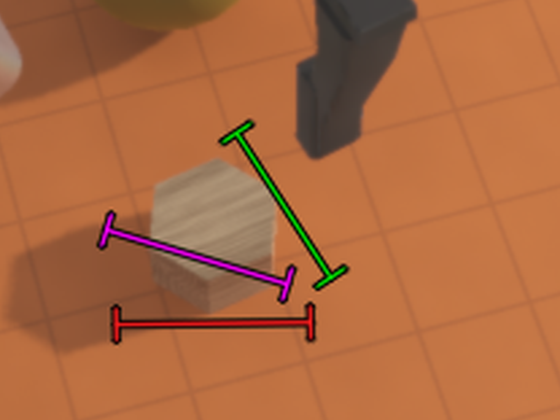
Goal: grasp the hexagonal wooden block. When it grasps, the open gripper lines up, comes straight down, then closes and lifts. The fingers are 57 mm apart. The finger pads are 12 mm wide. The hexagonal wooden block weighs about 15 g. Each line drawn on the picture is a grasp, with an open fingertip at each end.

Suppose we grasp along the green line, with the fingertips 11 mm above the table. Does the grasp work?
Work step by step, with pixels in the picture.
Open fingertips: [236, 133] and [330, 277]
Way in: clear.
The fingers overlap it by 11 mm from their tips.
They only catch its edge, so the first finger pushes it aside.
Answer: No
